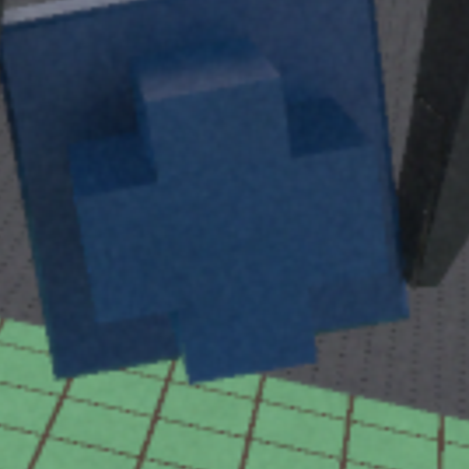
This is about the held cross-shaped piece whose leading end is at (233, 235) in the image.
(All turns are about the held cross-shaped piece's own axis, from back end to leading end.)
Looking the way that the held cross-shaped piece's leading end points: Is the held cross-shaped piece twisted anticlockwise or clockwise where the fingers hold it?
Clockwise
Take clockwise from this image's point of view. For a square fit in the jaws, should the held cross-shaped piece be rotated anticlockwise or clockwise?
Clockwise
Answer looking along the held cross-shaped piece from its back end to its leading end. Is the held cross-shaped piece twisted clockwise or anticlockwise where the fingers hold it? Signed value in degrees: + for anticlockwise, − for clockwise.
-17
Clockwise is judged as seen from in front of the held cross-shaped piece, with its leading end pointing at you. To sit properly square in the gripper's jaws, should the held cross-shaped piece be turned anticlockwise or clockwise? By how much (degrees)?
Clockwise, 17 degrees
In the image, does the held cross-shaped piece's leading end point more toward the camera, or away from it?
Toward
